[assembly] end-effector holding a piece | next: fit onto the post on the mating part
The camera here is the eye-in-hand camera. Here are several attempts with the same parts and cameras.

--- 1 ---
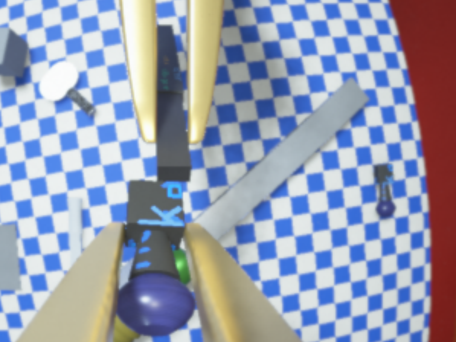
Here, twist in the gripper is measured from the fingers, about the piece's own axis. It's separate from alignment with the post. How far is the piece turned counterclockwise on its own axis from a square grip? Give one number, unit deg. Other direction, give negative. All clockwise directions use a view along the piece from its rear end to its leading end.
-5

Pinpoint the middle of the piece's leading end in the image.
(153, 193)

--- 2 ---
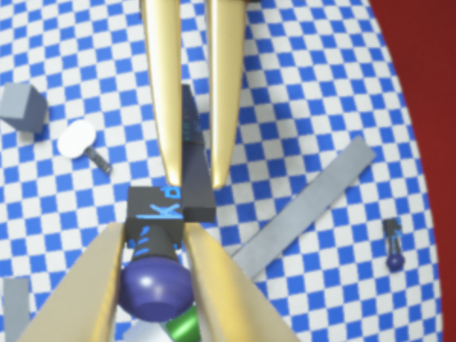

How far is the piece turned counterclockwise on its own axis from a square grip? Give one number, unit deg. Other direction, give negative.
0

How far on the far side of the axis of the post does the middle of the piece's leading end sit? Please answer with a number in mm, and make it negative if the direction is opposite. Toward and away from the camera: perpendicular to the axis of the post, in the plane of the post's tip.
-10

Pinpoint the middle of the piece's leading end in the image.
(153, 200)

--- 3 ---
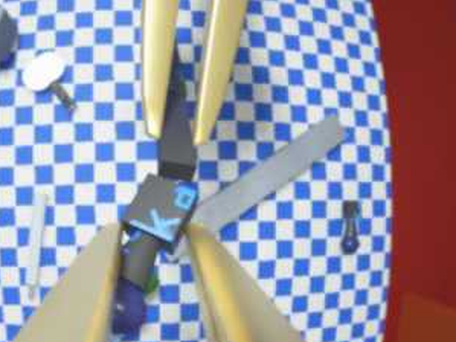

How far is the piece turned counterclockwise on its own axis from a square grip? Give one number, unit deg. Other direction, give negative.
+5

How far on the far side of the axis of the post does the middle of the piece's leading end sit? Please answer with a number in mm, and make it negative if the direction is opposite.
+1

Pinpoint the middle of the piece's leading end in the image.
(173, 190)

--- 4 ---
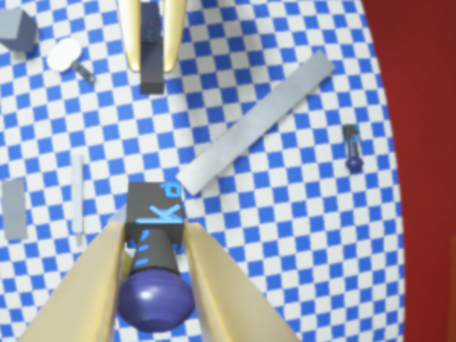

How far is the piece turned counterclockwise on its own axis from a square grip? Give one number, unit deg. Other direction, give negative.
0

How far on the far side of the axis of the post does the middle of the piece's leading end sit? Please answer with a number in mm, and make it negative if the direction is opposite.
0

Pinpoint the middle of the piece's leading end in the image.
(153, 195)
